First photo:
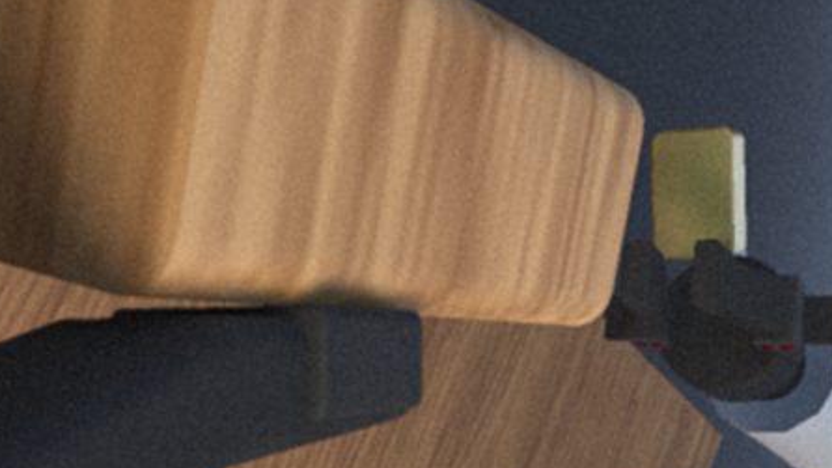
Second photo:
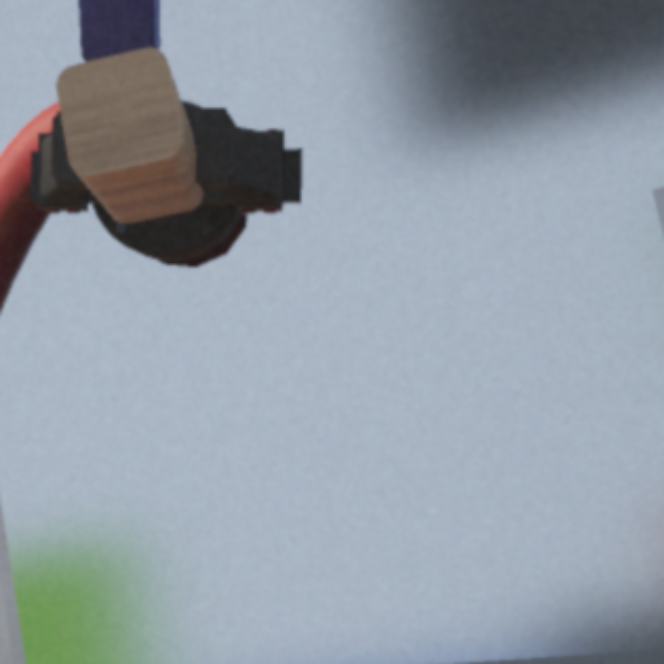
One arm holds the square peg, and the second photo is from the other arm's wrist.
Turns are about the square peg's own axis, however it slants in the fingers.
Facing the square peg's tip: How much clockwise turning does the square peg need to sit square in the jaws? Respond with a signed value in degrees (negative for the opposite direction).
12
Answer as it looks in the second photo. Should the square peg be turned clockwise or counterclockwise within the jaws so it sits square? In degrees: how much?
12 degrees clockwise
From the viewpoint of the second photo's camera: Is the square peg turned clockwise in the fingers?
no
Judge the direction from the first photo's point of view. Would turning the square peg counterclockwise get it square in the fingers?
yes
